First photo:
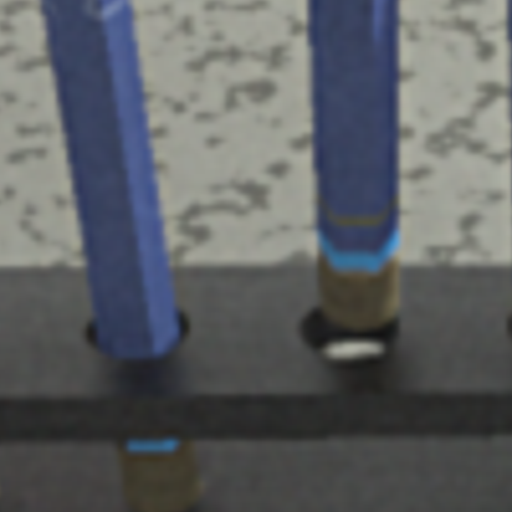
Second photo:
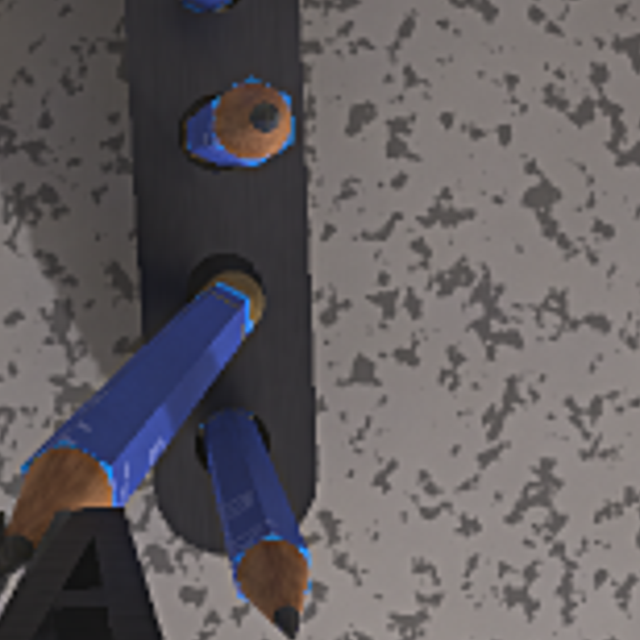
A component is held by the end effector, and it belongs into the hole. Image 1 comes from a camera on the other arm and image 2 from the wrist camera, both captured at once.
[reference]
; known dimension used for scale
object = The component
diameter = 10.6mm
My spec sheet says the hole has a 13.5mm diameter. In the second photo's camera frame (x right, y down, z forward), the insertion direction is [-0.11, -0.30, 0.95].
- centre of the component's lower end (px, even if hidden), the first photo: (359, 304)
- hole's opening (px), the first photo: (349, 327)
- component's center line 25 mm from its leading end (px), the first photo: (356, 174)
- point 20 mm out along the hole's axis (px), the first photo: (338, 201)
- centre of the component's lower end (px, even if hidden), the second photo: (234, 300)
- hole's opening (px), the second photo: (224, 291)
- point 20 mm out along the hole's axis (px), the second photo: (232, 304)
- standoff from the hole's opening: 2.8 mm
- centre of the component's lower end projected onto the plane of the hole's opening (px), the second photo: (233, 298)
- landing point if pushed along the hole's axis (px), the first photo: (360, 321)

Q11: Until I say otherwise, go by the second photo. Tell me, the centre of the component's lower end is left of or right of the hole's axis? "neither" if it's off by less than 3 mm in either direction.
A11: neither

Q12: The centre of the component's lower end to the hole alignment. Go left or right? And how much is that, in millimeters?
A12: 1.5 mm left

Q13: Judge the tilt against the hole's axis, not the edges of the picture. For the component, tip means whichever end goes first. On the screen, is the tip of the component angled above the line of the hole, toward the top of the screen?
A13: Yes

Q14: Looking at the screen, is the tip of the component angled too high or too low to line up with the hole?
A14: Too high

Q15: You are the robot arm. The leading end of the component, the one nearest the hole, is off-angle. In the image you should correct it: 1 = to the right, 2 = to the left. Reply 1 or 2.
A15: 2
